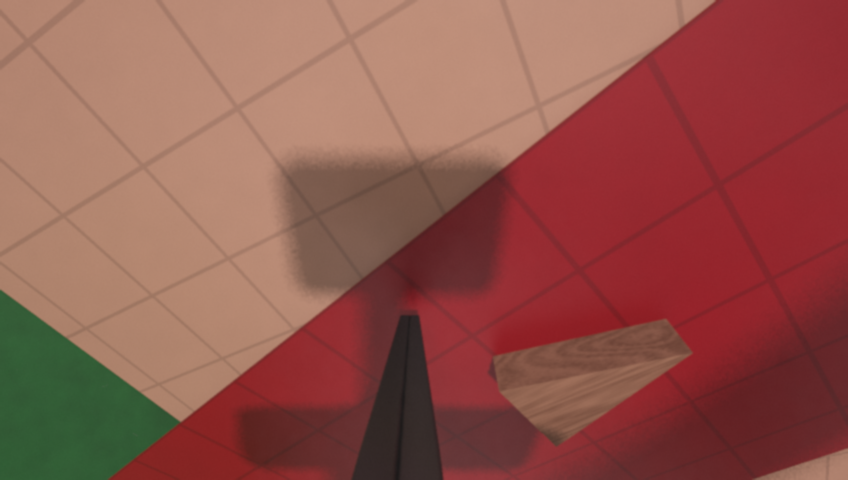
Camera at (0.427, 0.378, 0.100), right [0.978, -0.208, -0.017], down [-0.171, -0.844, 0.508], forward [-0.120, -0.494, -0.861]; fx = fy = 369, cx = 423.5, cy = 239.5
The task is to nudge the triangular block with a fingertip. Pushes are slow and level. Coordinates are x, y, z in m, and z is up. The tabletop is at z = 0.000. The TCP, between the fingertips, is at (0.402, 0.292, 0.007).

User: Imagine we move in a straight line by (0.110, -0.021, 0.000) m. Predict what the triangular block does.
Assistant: It slides along with almost no turn.

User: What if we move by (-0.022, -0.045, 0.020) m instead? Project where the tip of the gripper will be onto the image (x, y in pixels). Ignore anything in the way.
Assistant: (378, 464)

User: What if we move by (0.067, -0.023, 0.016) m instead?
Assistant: (634, 385)

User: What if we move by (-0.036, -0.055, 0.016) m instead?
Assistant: (351, 472)

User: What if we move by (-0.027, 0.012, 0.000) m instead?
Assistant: (322, 309)
